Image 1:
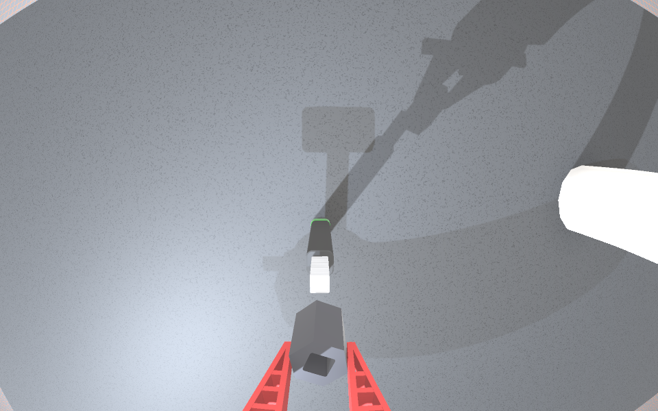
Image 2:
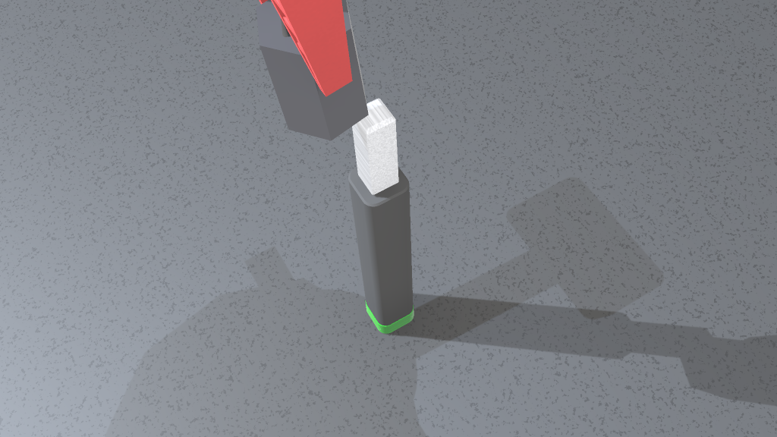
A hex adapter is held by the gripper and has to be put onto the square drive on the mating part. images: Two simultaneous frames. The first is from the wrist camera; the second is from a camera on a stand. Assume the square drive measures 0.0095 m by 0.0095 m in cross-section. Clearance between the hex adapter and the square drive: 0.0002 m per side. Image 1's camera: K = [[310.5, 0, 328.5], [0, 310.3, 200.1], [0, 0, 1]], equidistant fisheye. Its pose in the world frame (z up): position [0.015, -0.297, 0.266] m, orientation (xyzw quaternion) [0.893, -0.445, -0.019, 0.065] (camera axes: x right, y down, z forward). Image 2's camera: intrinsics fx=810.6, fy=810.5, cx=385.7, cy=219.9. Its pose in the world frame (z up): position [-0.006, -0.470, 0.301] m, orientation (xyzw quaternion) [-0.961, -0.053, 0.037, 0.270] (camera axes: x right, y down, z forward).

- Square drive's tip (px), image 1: (319, 285)
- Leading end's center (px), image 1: (320, 321)
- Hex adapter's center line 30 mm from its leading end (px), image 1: (318, 363)
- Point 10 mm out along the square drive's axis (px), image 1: (319, 293)
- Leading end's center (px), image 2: (326, 105)
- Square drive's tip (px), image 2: (372, 113)
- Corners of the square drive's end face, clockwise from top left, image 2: (353, 110), (378, 98), (392, 117), (367, 129)
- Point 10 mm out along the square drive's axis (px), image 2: (370, 89)
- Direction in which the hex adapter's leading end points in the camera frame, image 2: [0.11, 0.51, 0.85]
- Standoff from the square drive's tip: 12.4 mm
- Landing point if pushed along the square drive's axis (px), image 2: (331, 134)
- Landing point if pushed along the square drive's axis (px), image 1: (320, 309)

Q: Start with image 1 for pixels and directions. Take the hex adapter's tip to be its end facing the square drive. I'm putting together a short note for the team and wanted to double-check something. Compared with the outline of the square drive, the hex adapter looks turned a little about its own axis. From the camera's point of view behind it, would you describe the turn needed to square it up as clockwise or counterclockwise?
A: Counterclockwise

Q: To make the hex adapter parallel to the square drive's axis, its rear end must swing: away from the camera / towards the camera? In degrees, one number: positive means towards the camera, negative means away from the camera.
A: +4

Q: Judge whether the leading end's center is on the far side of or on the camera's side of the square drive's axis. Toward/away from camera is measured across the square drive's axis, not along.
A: Far side

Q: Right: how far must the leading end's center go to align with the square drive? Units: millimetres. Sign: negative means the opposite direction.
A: -0.6

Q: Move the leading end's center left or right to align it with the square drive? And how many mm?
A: Left, 0.6 mm

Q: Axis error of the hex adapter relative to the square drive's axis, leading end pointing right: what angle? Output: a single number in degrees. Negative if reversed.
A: +1
